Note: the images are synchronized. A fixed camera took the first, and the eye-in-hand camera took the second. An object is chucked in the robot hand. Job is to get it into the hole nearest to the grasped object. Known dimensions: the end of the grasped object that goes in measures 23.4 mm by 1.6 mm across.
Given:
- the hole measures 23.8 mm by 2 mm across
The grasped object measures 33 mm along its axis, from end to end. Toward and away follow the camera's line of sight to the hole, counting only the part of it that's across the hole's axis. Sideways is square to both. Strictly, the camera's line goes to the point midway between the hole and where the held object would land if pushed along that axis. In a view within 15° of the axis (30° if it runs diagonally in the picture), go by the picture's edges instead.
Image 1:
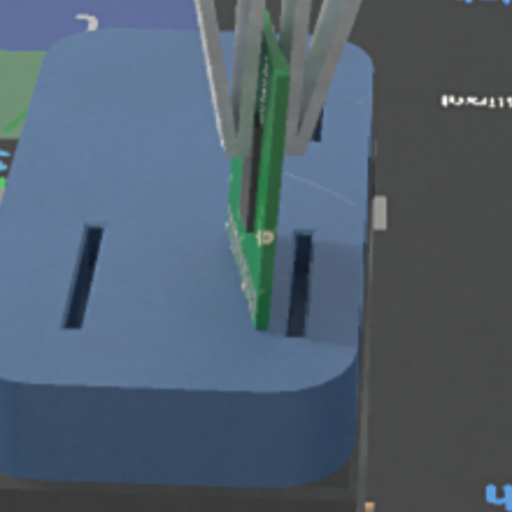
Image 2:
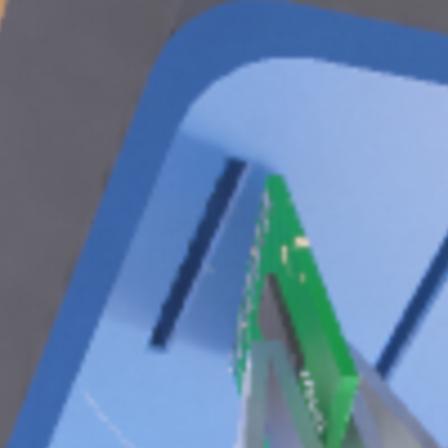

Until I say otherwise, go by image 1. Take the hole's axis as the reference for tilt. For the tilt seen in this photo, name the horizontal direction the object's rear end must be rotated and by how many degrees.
Left, 4°
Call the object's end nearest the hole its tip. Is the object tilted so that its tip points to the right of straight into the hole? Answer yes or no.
no
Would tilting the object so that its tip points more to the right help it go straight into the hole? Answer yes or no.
yes
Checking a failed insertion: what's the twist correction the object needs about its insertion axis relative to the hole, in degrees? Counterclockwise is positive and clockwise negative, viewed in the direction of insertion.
-13°
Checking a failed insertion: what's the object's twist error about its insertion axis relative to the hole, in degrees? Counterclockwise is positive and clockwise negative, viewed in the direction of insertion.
13°
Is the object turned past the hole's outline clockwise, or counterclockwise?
counterclockwise
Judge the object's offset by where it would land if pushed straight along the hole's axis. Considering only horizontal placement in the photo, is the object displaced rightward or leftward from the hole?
It's displaced leftward.
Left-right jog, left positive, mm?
-6.4 mm
